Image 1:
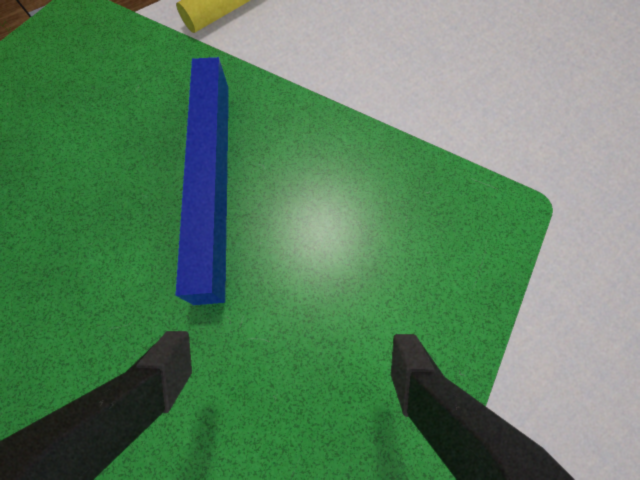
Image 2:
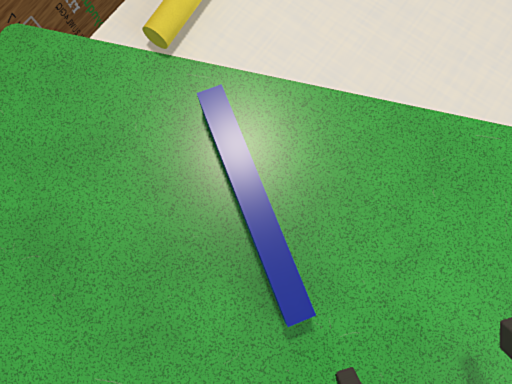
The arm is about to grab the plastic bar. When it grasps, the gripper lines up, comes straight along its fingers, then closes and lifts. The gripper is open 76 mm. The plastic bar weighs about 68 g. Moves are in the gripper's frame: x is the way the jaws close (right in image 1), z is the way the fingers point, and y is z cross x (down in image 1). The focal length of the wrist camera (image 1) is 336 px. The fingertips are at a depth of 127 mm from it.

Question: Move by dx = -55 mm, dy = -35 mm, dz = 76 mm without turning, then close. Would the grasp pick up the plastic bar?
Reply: Yes.
